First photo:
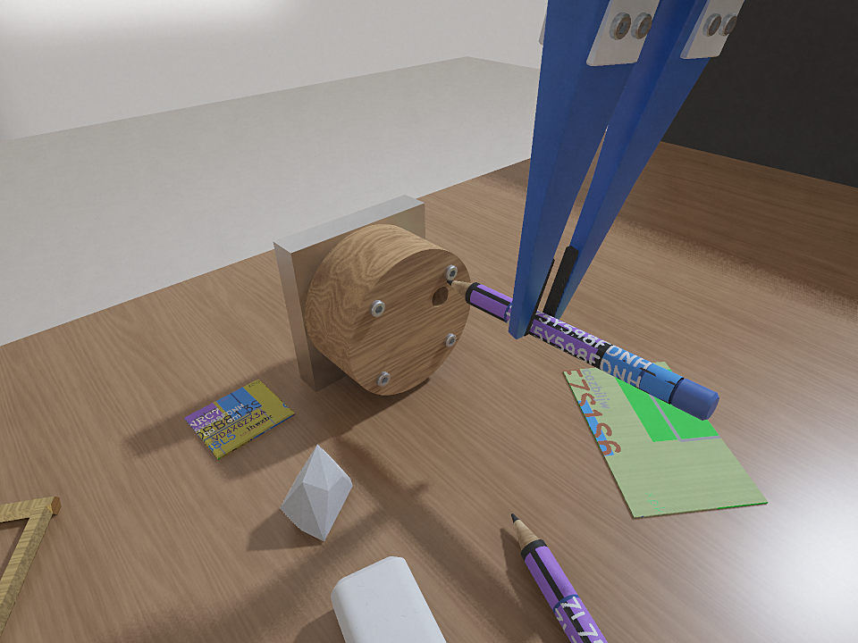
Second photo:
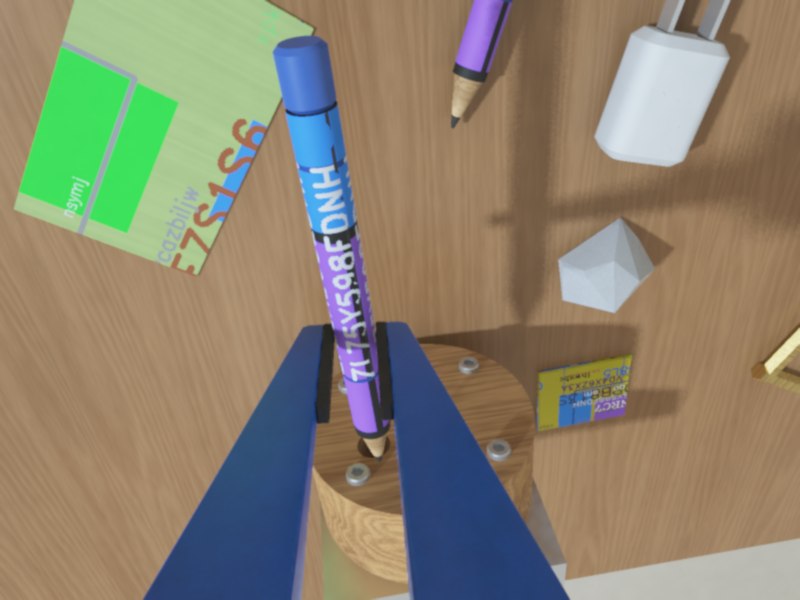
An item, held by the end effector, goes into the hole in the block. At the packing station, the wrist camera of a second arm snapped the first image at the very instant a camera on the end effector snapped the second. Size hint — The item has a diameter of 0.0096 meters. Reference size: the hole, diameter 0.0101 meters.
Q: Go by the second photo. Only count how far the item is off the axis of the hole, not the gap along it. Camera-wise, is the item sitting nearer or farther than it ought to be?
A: nearer
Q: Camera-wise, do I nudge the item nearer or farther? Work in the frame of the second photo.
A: farther
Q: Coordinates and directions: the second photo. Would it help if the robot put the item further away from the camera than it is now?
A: Yes
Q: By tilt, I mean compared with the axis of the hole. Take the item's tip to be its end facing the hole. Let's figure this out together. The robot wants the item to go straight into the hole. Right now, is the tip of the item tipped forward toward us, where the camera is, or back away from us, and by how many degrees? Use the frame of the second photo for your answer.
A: Back away from us, 2 degrees.
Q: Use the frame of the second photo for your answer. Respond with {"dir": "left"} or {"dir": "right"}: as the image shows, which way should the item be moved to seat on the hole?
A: {"dir": "left"}
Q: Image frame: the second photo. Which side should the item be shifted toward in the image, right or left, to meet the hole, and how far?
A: Left, 1 mm
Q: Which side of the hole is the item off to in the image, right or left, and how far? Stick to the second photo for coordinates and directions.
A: Right, 1 mm
